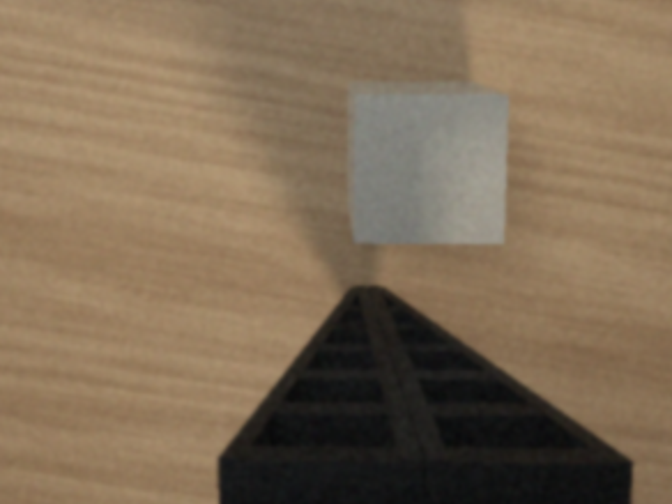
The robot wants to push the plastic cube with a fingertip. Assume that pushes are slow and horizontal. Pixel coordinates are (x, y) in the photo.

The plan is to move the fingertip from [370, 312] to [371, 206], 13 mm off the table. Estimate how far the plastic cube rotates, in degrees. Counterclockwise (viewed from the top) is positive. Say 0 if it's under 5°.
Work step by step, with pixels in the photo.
In the photo, it goes mostly up.
The center of mass is at [419, 155].
The push's line passes left of the center of mass.
Pushing up, left of the center of mass, turns it clockwise.
Answer: -13
